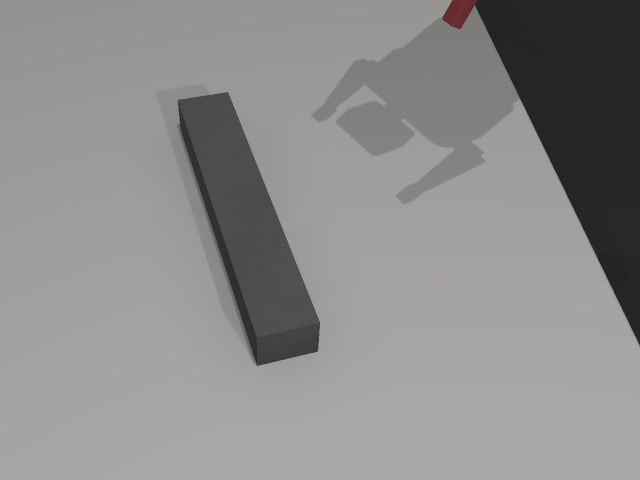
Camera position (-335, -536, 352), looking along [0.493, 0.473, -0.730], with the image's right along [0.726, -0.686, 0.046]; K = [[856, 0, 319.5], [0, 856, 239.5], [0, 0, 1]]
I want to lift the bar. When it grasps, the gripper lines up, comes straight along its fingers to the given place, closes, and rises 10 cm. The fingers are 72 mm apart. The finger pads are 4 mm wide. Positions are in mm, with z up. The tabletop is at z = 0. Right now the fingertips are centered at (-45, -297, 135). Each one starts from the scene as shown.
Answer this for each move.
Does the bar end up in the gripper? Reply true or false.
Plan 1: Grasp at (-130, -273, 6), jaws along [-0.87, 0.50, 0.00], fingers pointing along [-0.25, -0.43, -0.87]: true
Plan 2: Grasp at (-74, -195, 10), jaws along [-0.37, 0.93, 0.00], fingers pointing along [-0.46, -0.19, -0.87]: false
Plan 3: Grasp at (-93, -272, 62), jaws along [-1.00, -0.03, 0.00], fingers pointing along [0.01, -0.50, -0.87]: false
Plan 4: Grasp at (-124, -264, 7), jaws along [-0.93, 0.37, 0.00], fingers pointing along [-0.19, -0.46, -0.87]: true
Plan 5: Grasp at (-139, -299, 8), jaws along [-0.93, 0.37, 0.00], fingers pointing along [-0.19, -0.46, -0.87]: true
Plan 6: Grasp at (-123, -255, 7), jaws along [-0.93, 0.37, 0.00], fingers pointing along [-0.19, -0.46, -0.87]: true
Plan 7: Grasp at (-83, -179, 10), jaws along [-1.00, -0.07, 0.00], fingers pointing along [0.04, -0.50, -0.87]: false
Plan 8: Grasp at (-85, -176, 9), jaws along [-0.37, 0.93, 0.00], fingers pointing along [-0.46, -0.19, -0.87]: false
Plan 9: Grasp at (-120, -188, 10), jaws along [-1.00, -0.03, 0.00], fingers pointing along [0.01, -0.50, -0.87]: false
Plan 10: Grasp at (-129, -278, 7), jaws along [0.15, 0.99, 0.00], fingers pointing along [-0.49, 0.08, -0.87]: false
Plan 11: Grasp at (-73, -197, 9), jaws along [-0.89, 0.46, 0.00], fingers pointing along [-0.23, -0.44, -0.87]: true
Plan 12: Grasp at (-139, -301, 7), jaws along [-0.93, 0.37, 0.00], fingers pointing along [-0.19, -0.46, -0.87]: true
